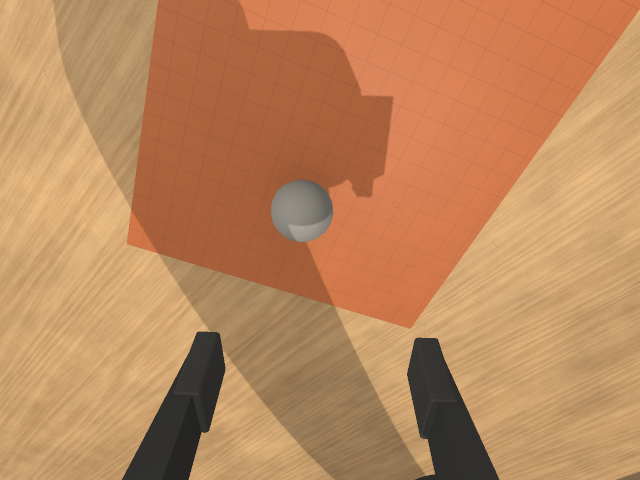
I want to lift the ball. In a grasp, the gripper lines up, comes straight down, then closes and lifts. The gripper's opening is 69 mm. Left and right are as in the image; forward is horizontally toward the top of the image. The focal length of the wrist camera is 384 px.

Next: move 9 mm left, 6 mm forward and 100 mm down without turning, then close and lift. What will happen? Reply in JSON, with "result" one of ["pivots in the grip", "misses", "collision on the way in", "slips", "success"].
{"result": "success"}
